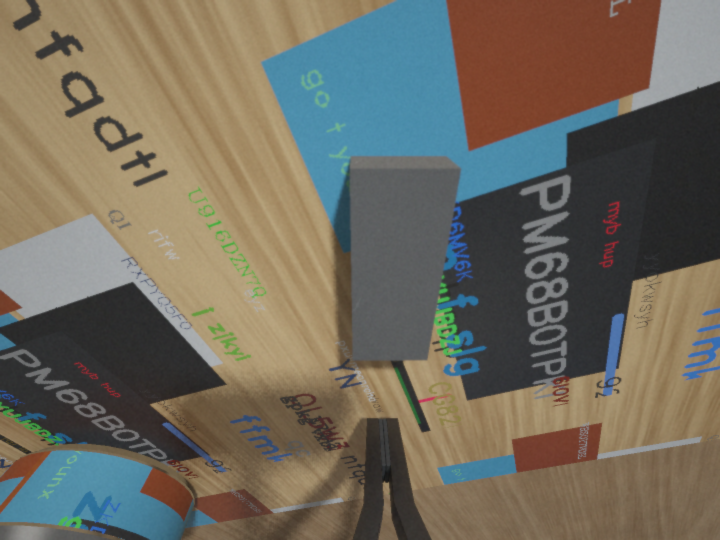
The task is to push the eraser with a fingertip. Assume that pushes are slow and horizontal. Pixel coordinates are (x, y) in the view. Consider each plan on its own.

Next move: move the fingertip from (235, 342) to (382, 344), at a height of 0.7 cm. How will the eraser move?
It slides, and turns counterclockwise by about 25° (seen from above).

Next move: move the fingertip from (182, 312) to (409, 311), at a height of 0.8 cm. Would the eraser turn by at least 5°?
Yes

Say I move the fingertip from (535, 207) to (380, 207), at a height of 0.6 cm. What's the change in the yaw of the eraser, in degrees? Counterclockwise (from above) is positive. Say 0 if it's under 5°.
35

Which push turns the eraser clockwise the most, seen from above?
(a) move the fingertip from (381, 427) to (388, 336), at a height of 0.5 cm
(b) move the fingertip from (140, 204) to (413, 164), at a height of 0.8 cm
(b)
